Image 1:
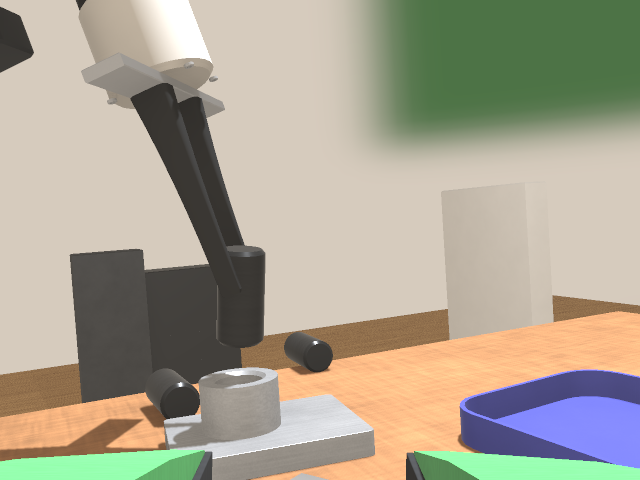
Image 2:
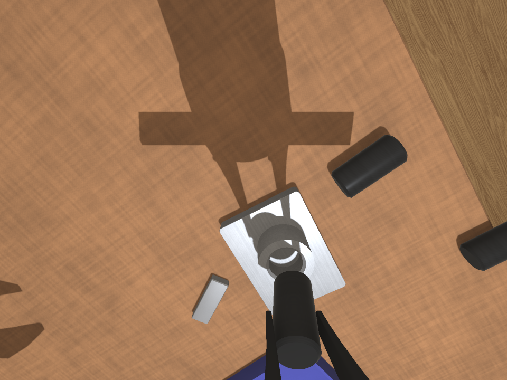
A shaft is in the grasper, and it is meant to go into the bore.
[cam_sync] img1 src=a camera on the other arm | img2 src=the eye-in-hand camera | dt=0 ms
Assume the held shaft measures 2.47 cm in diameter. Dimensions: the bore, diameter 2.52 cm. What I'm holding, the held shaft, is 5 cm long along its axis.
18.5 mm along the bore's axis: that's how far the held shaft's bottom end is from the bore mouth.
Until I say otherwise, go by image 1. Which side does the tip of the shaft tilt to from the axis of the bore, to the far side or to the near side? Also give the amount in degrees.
7 degrees to the far side

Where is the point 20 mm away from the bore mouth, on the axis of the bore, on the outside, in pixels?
(235, 339)

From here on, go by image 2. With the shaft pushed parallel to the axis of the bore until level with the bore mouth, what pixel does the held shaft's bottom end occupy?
(288, 267)

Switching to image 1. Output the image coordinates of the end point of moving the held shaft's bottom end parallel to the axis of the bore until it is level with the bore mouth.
(242, 376)

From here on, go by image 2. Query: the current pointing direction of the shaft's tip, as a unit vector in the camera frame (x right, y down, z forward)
[0.09, -0.41, 0.91]

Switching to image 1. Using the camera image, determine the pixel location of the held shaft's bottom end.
(240, 341)

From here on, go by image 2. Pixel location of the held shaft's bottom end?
(292, 283)

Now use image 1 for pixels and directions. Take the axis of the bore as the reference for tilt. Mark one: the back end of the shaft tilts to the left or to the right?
right

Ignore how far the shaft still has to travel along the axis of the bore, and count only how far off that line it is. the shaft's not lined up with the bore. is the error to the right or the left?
to the right

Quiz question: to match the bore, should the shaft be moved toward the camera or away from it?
Toward it

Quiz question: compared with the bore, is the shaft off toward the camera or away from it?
Away from it

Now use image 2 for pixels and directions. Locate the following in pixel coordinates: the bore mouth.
(286, 265)

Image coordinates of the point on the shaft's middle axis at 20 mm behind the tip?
(293, 307)

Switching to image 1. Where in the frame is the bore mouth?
(238, 377)

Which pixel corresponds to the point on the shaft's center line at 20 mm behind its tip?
(240, 304)

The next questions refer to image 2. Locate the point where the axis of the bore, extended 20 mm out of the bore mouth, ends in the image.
(289, 282)

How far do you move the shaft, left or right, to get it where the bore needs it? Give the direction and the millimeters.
2 mm left
